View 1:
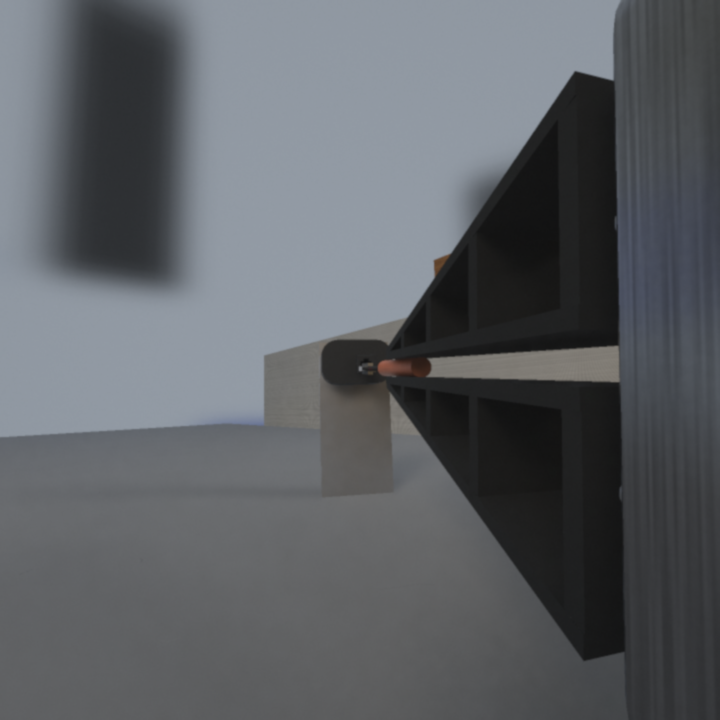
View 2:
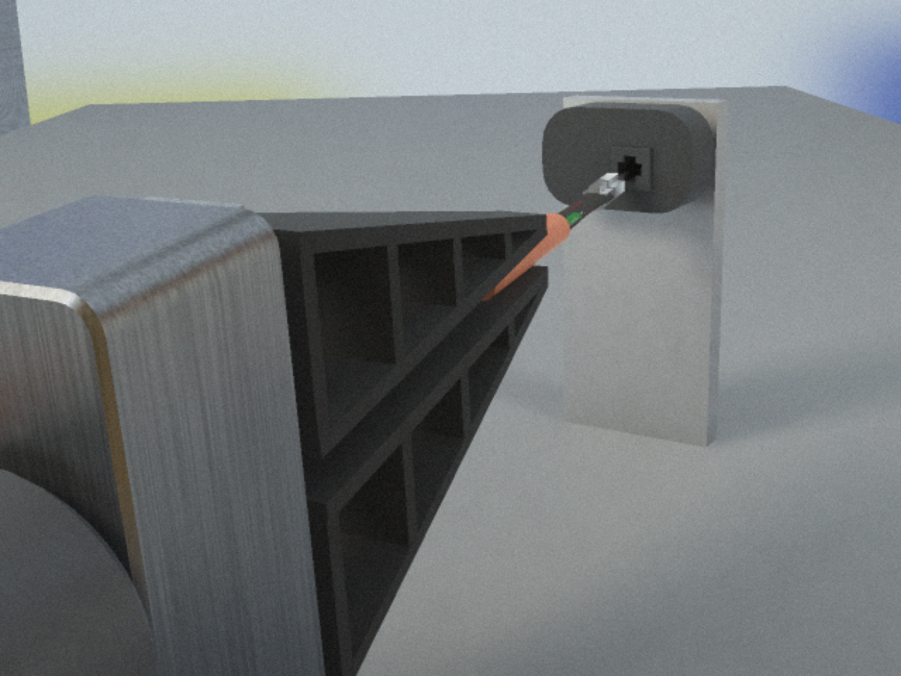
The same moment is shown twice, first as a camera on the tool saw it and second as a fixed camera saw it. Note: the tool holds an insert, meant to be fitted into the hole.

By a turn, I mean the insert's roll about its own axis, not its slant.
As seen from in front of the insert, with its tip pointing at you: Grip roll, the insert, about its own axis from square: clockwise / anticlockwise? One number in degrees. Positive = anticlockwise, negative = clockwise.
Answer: 0
